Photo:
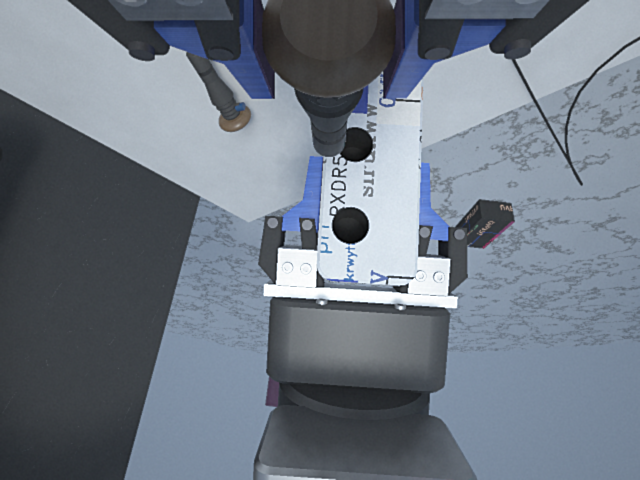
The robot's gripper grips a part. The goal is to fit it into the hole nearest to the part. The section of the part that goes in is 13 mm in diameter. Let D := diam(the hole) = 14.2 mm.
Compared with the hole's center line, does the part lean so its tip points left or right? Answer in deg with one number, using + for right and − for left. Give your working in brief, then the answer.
Tip at (328, 142)
50 mm back along its center line: (328, 69)
If it were straight, that would be at (329, 67)
The difference has a component of 0.2 px left
At about 3.75 px/mm, that's 0.2 / 3.75 = 0.1 mm
Its tail end leans asin(0.1 / 50) = 0° that way
=> 0

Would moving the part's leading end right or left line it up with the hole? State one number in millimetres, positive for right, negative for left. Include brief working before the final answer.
Tip at (328, 142), hole at (355, 144)
Gap along the axis ≈ 1.8 mm
Pushed straight in, it lands at (328, 143)
Its miss has a component of 26.0 px left
Scale that way ≈ 2.46 px/mm
Offset = 26.0 / 2.46 = 10.6 mm
=> 10.6

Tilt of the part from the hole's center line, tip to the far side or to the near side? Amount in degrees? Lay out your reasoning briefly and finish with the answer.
If it were straight, the part would be seen about 22° from end-on
It's seen about 22° from end-on
Its tail end leans 22 - 22 = 0°
=> 0°

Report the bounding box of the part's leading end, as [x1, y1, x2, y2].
[313, 127, 344, 156]

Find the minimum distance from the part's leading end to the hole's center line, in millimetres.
10.6 mm
